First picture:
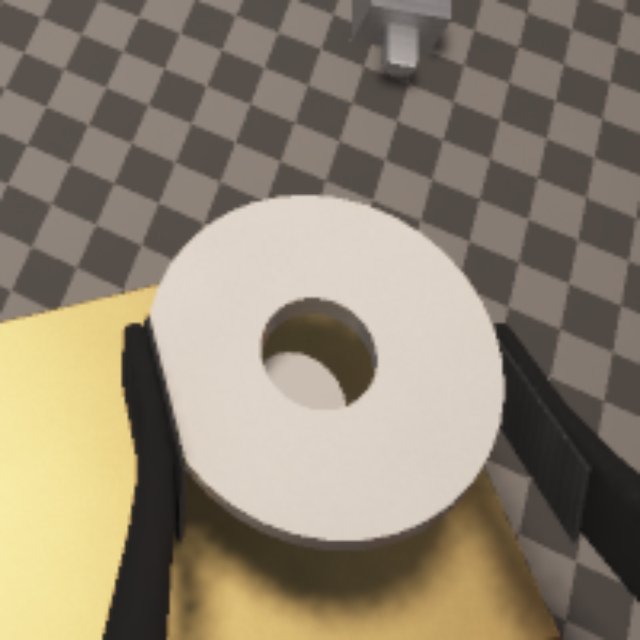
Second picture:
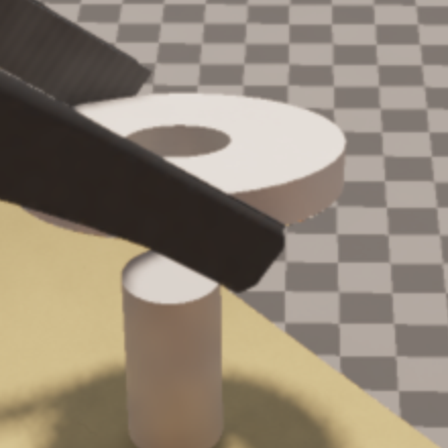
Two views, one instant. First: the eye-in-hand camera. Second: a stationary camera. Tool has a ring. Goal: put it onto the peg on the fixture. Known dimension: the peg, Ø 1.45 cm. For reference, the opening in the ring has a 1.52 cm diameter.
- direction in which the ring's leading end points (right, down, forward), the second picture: [0.01, 0.89, 0.46]
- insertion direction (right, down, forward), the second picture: [0.02, 0.77, 0.64]
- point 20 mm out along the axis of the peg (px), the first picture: (331, 369)
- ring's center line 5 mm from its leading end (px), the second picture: (176, 149)
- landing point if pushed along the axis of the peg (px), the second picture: (180, 270)
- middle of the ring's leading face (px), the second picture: (177, 184)
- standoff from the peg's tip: 14.5 mm
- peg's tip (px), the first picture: (296, 402)
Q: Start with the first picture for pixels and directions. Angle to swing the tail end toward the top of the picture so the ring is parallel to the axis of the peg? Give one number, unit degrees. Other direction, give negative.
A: -5
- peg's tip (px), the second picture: (171, 274)
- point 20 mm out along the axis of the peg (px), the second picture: (167, 153)
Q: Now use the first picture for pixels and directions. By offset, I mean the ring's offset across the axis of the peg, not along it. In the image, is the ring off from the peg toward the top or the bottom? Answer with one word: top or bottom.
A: top
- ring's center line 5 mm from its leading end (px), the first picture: (317, 355)
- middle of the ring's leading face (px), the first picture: (316, 367)
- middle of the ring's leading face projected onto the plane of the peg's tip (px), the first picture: (293, 391)
